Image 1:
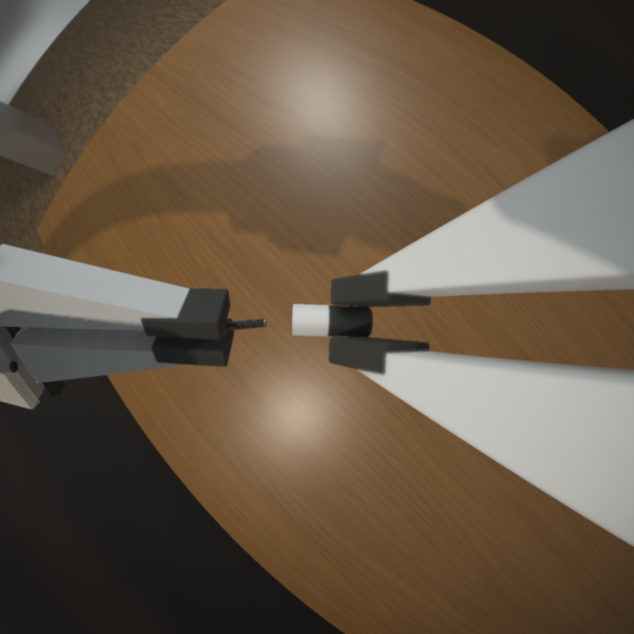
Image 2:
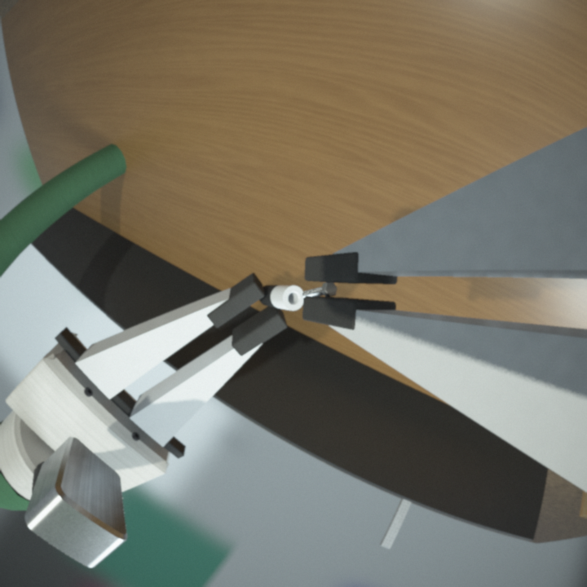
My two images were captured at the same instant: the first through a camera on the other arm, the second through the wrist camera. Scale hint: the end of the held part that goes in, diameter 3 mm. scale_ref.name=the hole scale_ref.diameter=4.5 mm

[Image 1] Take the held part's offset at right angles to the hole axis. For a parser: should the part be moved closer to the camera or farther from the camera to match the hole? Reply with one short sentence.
It should be moved closer to the camera.
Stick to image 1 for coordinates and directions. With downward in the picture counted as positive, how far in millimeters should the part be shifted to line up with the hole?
-1.1 mm
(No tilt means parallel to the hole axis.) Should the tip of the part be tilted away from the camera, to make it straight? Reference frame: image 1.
Yes
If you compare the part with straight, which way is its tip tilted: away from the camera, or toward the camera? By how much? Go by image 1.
Toward the camera, 7 degrees
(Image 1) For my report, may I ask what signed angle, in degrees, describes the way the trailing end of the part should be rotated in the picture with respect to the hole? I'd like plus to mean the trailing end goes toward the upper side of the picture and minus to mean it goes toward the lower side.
+7°
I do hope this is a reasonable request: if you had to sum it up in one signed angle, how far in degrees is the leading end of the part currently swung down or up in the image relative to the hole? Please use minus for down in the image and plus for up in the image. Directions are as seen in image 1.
+7°
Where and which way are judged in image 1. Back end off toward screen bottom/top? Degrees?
Toward screen bottom, 7°
